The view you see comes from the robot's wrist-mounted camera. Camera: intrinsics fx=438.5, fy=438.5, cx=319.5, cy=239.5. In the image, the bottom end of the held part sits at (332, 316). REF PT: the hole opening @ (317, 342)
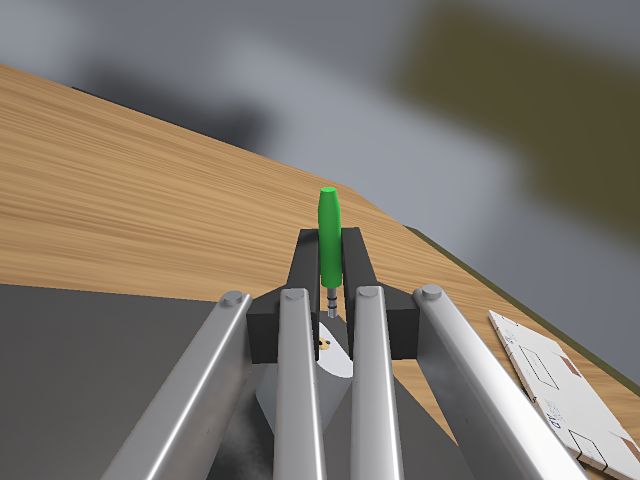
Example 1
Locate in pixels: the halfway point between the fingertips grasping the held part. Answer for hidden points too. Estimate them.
(330, 247)

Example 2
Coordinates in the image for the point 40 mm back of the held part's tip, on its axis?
(329, 214)

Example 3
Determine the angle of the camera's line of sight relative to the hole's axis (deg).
63°

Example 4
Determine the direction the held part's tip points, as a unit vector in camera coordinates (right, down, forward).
[0.04, 0.91, 0.41]

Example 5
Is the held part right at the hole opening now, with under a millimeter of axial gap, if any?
No

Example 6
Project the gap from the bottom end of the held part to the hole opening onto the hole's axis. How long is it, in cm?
1.16 cm

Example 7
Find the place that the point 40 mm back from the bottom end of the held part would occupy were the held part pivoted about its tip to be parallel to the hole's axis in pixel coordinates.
(380, 219)

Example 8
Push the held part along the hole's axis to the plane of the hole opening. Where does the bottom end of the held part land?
(320, 341)

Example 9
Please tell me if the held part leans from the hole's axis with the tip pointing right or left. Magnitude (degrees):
Right, 24°

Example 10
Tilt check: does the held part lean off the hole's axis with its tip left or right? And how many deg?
Right, 24°

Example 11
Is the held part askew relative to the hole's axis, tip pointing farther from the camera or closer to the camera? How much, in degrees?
Farther, 14°

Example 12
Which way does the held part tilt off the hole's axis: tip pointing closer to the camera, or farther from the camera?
Farther
